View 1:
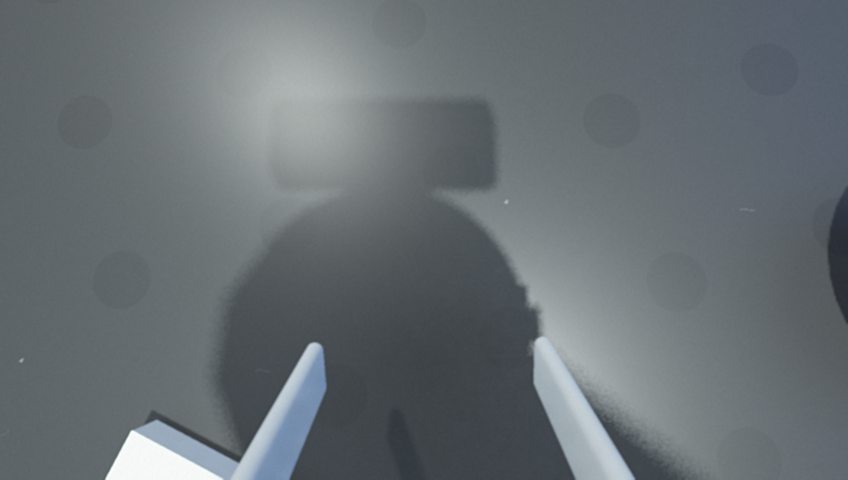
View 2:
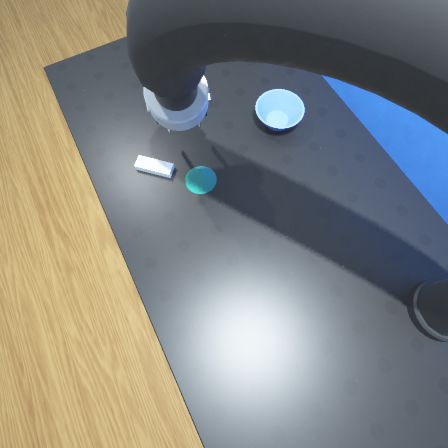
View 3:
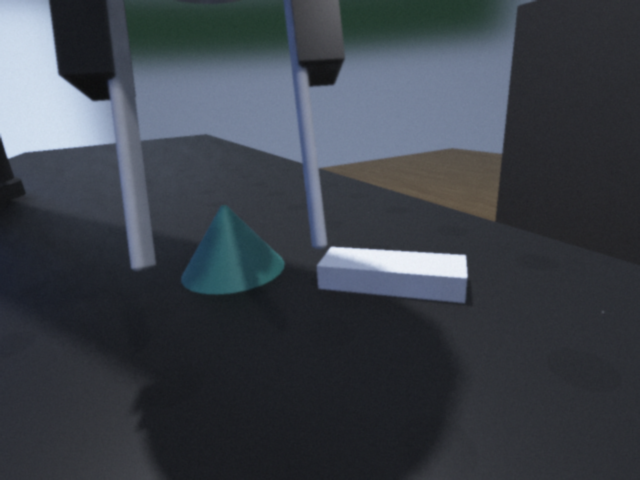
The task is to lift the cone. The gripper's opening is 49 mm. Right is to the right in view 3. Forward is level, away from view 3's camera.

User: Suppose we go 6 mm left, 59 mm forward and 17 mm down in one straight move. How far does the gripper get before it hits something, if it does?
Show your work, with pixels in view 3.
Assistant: Path of the gripper's tip: [234, 258] to [255, 242]
Height above the table: 42 mm to 24 mm
Nothing is in the way.
Answer: All the way
